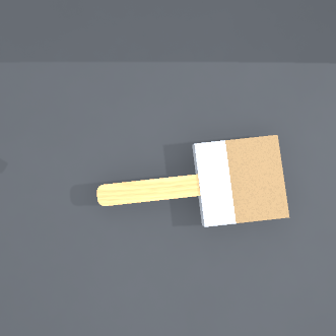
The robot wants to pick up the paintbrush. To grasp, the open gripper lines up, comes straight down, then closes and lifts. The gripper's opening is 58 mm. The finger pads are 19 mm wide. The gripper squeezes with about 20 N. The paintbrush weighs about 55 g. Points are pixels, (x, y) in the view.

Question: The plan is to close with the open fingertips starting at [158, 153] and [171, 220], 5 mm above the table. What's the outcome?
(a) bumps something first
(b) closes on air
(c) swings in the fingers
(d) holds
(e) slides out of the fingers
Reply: d
